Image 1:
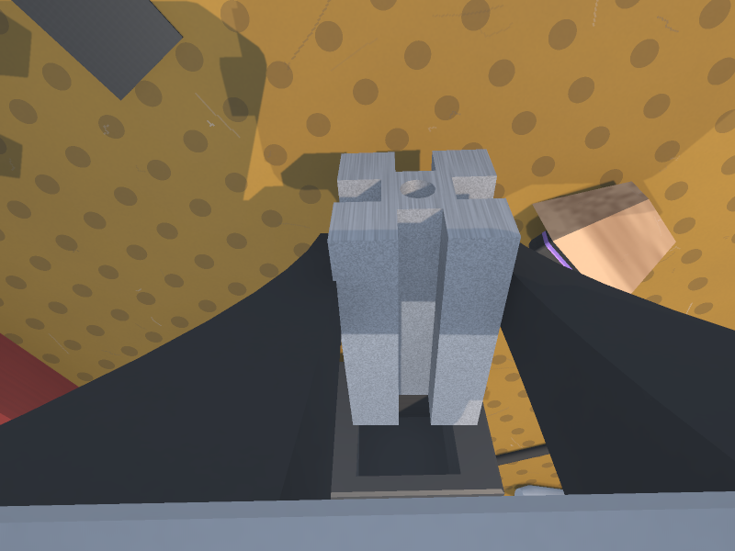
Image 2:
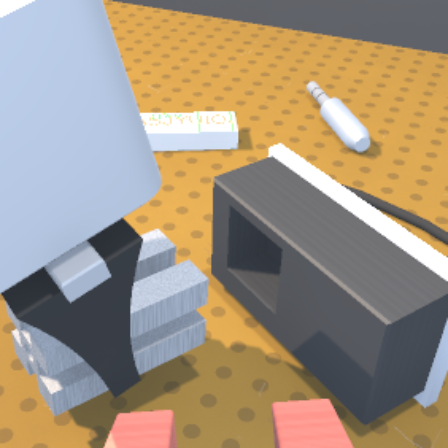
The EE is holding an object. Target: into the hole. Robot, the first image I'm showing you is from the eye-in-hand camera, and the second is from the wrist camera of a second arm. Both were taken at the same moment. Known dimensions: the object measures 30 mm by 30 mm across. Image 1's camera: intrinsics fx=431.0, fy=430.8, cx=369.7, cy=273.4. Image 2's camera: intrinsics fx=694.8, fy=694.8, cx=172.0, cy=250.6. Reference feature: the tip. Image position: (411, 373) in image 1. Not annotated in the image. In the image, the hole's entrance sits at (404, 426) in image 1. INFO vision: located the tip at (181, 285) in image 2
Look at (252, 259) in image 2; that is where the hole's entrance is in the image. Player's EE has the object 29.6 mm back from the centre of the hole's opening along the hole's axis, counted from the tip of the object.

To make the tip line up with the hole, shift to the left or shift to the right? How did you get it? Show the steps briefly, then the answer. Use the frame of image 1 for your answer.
Tip at (411, 373), hole at (404, 426)
Gap along the axis ≈ 29.6 mm
Pushed straight in, it lands at (407, 430)
Its miss has a component of 3.2 px to the right
Scale that way ≈ 3.2 px/mm
Offset = 3.2 / 3.2 = 1.0 mm
Answer: left

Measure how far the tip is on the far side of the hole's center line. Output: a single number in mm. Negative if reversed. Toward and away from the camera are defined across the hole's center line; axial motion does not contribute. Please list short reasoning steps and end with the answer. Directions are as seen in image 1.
Image 1: tip at (411, 373), hole at (404, 426)
Image 2: tip at (181, 285), hole at (252, 259)
Let g be the gap along the axis, d the offset away from image 1's camera, and s the offset to the right in image 1
s ≈ 1.0 mm
In image 1 it looks 13.7 mm out along the axis: 0.49 g + 0.87 d - 0.01 s = 13.7
In image 2 it looks 25.7 mm out along the axis: 0.87 g + 0.4 d + 0.28 s = 25.7
Solving: g = 29.7 mm, d = -0.9 mm
Answer: -0.9

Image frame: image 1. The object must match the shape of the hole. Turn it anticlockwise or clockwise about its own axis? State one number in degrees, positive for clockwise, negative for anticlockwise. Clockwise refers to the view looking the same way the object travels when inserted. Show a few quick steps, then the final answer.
Across its tip, its midline runs from (356, 373) to (468, 373)
Matched to the hole, that would run from (356, 375) to (467, 371)
So it's rolled about 2° clockwise
Answer: -2

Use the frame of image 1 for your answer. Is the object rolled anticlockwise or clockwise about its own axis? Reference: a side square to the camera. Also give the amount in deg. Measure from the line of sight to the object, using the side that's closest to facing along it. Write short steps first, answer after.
Across its tip, its midline runs from (356, 373) to (468, 373)
Square to the camera, that would run from (356, 370) to (468, 376)
So it's rolled about 4° anticlockwise
Answer: 4° anticlockwise

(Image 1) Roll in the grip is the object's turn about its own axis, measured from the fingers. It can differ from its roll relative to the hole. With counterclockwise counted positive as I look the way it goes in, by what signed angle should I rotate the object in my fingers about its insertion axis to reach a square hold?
2°
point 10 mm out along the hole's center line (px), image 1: (405, 409)
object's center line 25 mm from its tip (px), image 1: (413, 309)
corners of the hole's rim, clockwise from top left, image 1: (357, 386), (445, 385), (460, 474), (356, 476)
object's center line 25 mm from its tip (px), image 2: (118, 313)
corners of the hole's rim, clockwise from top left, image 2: (229, 204), (282, 249), (275, 314), (226, 268)
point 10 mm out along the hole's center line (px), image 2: (229, 269)
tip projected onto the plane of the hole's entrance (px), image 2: (251, 255)

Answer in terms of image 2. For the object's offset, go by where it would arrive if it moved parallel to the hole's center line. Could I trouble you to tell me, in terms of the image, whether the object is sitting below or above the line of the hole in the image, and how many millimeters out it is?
Above, 1.4 mm

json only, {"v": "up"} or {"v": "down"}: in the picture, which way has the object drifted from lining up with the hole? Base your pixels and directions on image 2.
{"v": "up"}
